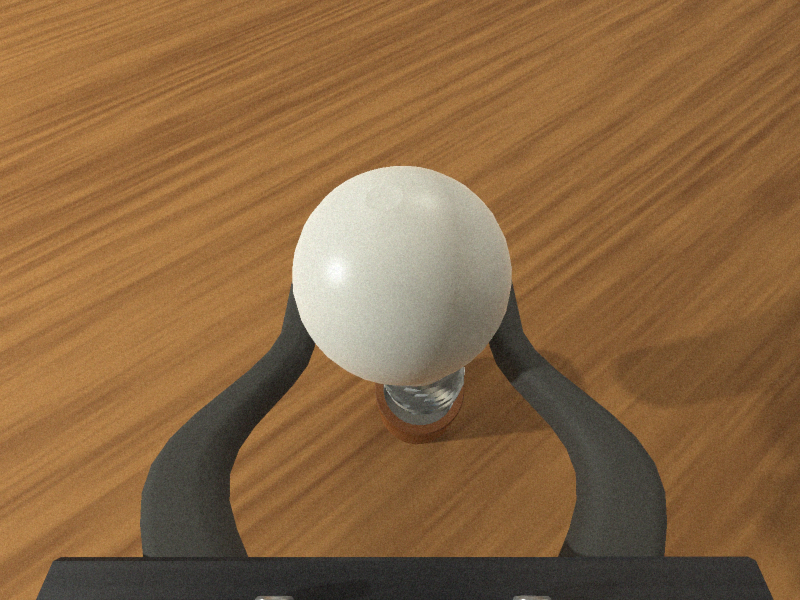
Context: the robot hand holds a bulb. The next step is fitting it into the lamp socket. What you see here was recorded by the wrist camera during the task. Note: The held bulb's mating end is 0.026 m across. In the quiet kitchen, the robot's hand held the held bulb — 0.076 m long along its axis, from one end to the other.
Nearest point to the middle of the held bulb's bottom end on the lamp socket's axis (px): [422, 370]

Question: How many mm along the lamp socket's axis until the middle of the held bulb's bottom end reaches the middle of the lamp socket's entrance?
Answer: Hard to tell when looking along the axis: about 21 to 37 mm. A side view would help.
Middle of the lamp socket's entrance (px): [419, 387]
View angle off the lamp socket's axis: 13°

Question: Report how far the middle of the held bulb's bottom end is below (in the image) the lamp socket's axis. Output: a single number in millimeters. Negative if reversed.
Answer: 2.1

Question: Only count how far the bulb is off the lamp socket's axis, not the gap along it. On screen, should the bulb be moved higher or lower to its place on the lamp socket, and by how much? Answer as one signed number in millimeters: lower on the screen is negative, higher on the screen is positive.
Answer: +2.1 mm
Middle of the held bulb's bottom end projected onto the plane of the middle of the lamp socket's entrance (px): [421, 393]
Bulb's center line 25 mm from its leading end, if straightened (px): [428, 352]
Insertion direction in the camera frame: [0.01, 0.44, 0.90]

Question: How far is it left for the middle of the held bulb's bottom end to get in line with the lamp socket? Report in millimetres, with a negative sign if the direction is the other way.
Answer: 0.5

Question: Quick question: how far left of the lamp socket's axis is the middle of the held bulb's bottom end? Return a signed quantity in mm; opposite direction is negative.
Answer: -0.5

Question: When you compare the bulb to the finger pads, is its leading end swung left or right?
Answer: Right

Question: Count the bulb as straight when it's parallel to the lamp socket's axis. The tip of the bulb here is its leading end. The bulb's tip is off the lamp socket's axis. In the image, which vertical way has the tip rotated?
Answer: Down
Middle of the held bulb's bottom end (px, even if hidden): [424, 377]
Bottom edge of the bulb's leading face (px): [424, 413]
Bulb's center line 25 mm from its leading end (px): [416, 341]
